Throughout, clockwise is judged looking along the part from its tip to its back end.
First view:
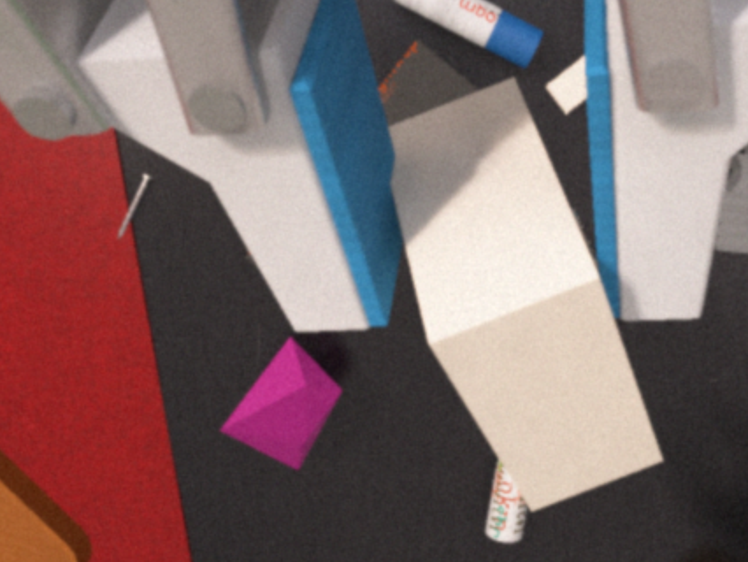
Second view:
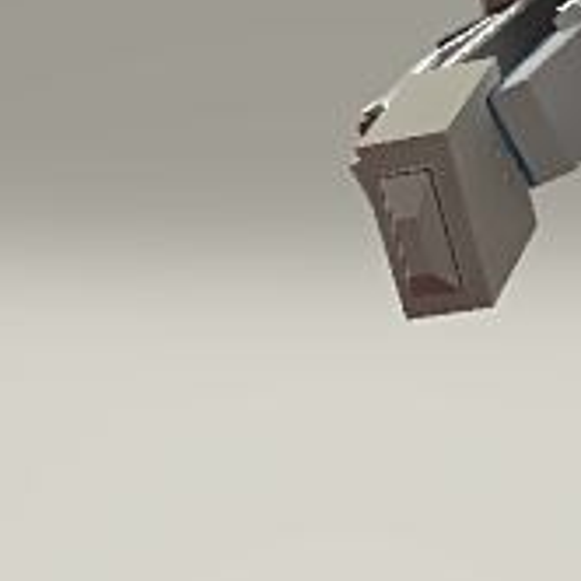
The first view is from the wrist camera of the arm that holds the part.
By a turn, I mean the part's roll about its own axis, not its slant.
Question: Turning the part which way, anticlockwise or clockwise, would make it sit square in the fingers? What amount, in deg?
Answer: 17° anticlockwise
